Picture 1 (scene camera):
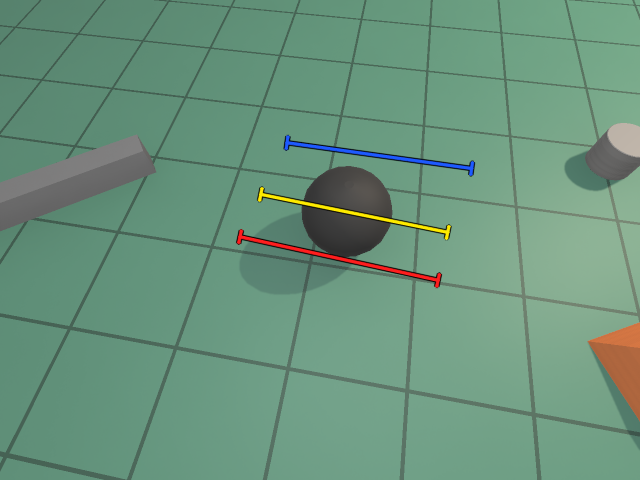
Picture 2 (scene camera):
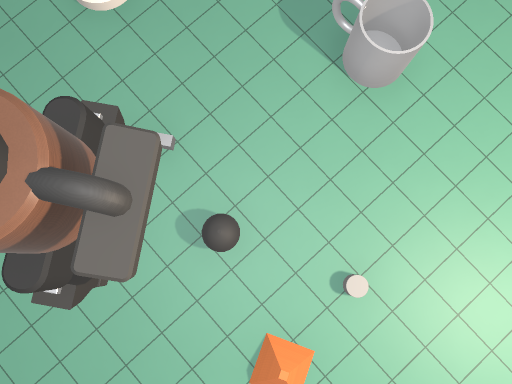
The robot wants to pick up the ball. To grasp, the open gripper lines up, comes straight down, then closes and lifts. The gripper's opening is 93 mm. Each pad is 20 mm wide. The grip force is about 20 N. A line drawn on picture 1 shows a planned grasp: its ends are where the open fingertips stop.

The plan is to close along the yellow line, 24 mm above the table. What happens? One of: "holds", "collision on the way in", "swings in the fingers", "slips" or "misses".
holds
